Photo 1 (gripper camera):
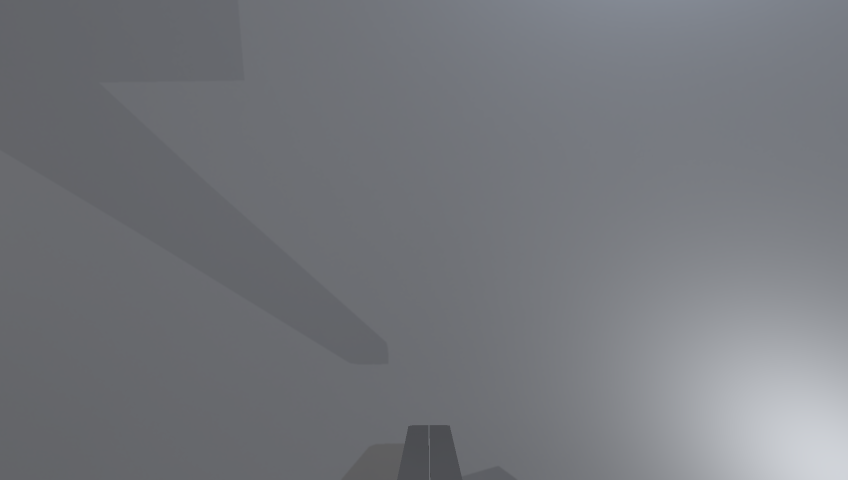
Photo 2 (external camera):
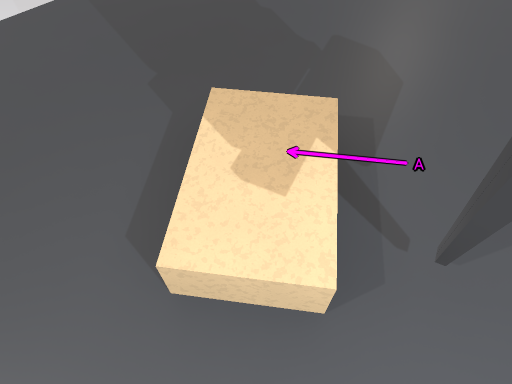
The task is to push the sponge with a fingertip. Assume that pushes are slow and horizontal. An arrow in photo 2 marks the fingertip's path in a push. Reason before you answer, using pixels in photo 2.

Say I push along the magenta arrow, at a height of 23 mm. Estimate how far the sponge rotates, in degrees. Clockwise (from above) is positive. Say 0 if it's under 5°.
Center of mass: (261, 187)
Path: (405, 163) to (288, 151)
Looking along the push, its line passes 17 mm right of the center of mass.
Pushing on the right turns it counterclockwise.
Answer: -14
